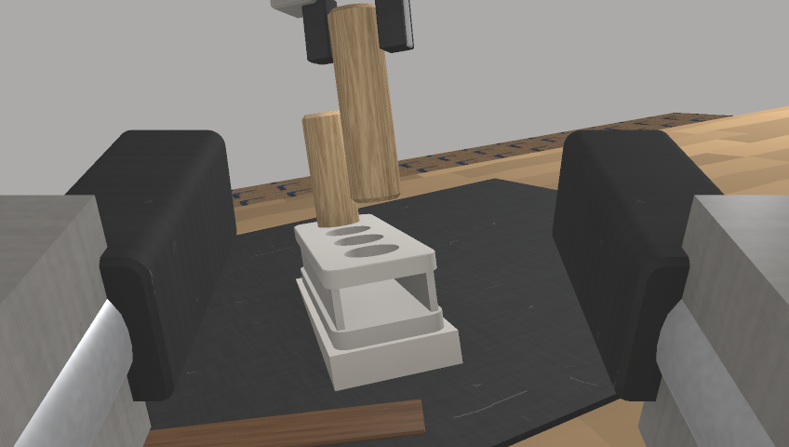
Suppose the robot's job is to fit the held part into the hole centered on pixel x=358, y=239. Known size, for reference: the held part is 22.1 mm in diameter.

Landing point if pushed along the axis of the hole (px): (382, 237)
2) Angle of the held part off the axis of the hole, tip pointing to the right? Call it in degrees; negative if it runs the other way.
-1
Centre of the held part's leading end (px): (376, 200)
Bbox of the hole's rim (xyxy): [333, 234, 383, 245]
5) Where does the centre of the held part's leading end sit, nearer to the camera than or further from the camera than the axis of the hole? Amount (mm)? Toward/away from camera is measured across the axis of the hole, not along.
Unclear from this view: somewhere between 13 mm nearer and 2 mm nearer. A closer look or another angle would help.
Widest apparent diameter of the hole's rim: 51 px
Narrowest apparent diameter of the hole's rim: 9 px
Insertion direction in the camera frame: [0.13, 0.98, 0.16]
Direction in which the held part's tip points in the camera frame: [0.12, 0.98, 0.13]
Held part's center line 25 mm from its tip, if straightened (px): (369, 142)
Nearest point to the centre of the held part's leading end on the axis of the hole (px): (353, 202)
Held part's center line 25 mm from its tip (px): (369, 142)
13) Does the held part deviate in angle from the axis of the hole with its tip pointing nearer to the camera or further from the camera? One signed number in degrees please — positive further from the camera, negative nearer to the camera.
-2
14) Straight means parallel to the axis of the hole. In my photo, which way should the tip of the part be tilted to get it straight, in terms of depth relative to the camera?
Away from the camera
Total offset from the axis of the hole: 11 mm
